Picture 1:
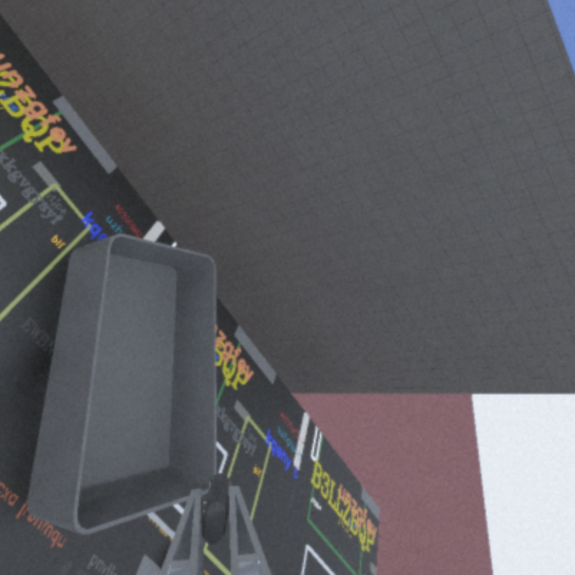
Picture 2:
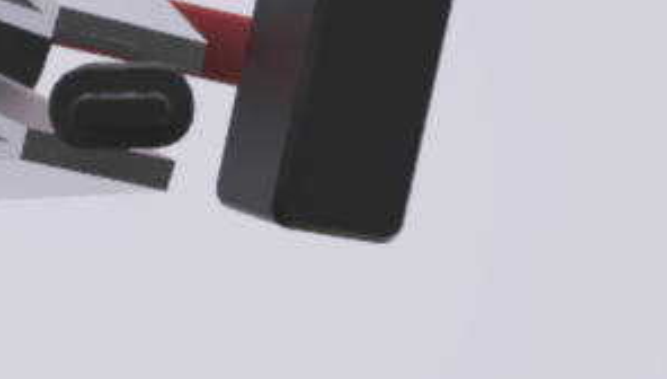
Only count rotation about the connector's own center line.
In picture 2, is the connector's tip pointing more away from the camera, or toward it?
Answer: Toward
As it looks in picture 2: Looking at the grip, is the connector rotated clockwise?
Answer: No
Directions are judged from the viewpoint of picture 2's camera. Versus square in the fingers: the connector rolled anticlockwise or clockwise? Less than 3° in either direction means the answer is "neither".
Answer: Anticlockwise
